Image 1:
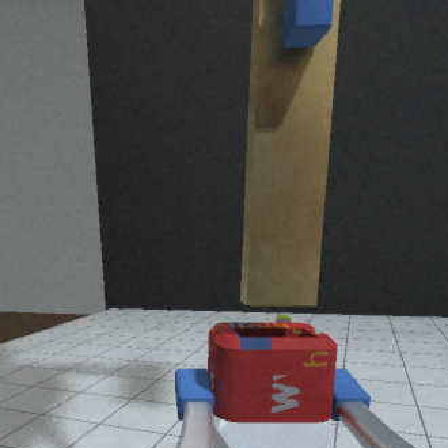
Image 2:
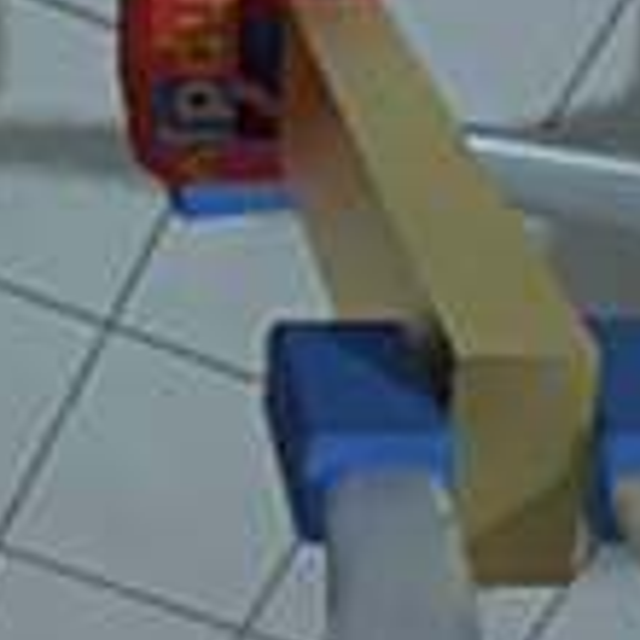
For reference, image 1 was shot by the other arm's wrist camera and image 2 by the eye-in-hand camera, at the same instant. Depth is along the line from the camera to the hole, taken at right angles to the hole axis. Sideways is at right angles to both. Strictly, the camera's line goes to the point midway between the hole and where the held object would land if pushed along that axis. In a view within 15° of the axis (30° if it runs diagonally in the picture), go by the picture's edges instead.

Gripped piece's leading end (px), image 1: [277, 303]
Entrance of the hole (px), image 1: [273, 332]
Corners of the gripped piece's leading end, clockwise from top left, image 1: [240, 300], [305, 300], [316, 306], [246, 305]
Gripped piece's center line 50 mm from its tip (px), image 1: [290, 78]
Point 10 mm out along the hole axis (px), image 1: [275, 293]
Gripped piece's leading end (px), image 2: [327, 77]
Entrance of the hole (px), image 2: [289, 48]
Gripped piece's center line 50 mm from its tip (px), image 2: [449, 335]
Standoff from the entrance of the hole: 7.8 mm
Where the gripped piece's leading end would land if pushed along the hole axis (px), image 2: [313, 49]
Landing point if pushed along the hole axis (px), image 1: [275, 334]
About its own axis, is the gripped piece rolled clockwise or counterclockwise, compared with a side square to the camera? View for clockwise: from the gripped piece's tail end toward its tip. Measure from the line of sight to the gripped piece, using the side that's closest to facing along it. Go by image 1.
Counterclockwise
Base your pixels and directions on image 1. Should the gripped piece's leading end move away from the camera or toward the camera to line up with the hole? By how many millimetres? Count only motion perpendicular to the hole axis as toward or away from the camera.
Away, 2.3 mm
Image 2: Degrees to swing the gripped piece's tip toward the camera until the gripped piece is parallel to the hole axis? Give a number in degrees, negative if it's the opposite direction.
0
